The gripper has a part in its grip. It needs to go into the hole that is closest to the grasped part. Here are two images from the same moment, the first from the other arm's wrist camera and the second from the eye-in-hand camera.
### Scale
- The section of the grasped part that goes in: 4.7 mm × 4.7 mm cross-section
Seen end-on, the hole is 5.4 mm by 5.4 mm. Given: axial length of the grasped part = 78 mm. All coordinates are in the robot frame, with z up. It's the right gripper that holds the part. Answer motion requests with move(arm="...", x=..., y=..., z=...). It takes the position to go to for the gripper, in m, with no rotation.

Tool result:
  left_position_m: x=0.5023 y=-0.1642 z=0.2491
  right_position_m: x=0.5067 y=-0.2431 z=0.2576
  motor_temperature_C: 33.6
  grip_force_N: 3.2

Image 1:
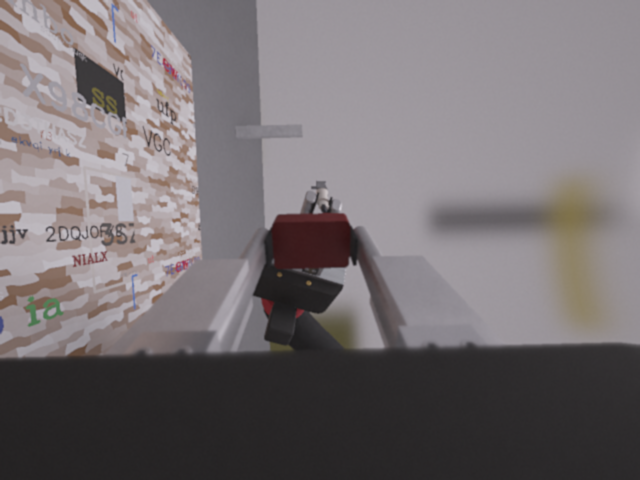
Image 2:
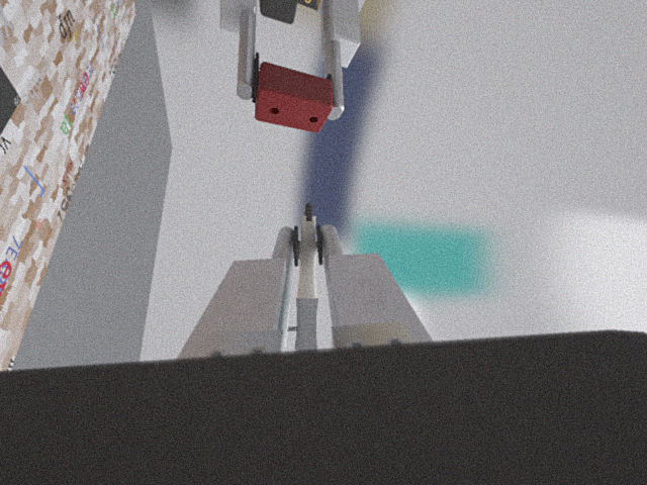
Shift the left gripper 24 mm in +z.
move(arm="left", x=0.5023, y=-0.1642, z=0.2731)
